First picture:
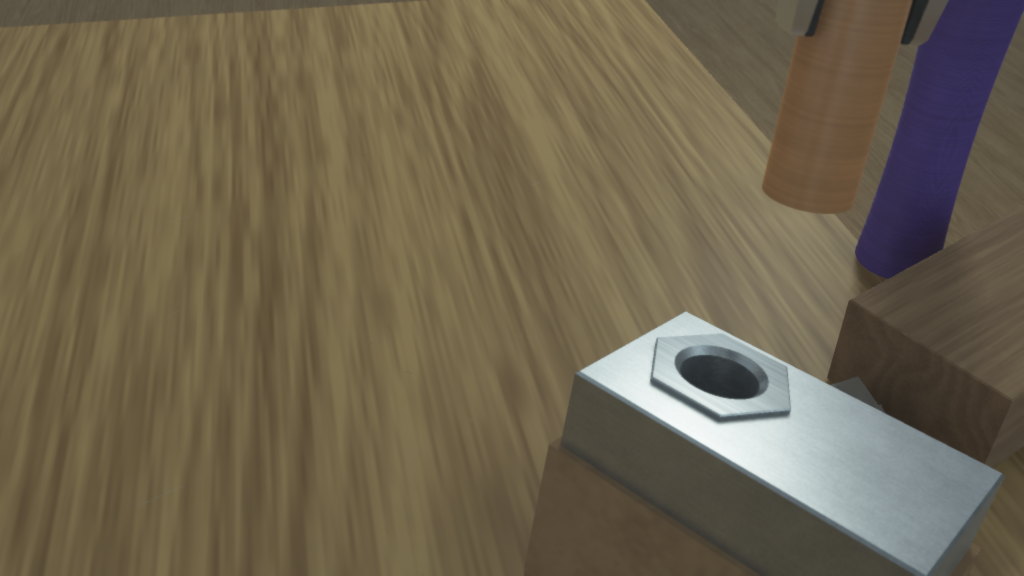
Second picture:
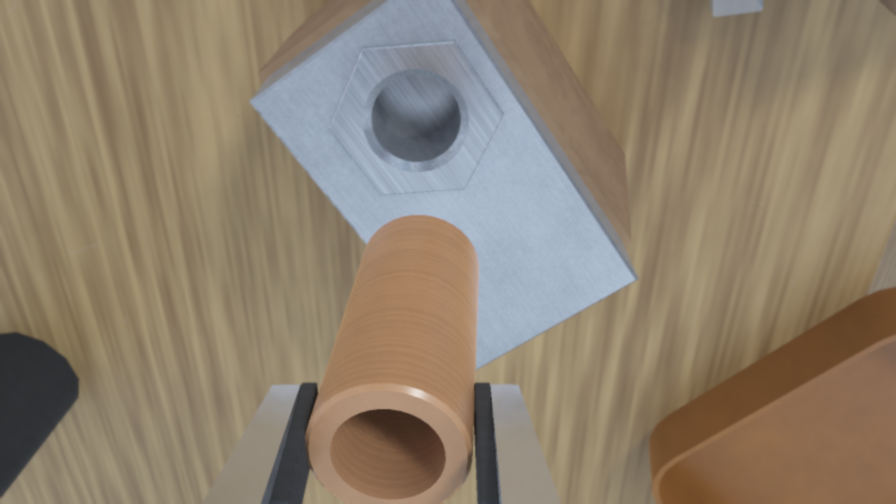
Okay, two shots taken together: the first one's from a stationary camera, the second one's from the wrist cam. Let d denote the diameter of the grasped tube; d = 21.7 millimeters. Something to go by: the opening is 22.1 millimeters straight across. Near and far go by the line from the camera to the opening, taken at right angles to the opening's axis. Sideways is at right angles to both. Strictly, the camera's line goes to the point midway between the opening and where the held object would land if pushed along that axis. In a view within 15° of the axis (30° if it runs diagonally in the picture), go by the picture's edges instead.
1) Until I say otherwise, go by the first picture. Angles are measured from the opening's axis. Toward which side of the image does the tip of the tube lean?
Right
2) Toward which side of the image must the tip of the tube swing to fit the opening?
Left
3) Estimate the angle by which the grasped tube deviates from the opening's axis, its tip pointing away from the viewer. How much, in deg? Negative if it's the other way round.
1
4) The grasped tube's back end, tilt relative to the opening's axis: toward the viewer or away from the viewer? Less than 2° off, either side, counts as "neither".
neither
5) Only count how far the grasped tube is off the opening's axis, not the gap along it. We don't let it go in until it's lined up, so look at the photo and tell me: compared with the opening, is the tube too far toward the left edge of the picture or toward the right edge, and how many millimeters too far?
Toward the right edge, 8 mm
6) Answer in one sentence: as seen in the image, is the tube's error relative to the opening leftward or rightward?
Its error is rightward.
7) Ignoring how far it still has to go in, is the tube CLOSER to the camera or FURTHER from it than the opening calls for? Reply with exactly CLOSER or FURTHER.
CLOSER
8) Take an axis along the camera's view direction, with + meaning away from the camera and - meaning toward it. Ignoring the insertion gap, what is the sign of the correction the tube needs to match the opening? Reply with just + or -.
+
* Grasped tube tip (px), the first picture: [807, 194]
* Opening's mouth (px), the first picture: [721, 371]
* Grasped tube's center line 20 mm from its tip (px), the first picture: [828, 114]
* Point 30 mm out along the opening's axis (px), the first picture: [749, 276]
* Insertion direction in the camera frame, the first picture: [-0.14, 0.87, 0.48]
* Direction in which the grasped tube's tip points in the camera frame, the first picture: [-0.09, 0.87, 0.49]
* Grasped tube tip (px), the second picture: [420, 268]
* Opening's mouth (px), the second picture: [415, 122]
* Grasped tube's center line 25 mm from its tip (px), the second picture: [407, 342]
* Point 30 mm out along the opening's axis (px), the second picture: [410, 166]
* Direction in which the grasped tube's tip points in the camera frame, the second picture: [0.05, -0.45, 0.89]
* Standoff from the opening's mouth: 58 mm
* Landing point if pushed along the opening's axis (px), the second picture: [427, 158]
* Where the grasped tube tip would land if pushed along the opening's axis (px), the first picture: [745, 391]
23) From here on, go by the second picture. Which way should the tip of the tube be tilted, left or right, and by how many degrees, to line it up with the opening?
Left, 3 degrees
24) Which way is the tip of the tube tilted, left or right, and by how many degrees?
Right, 3 degrees
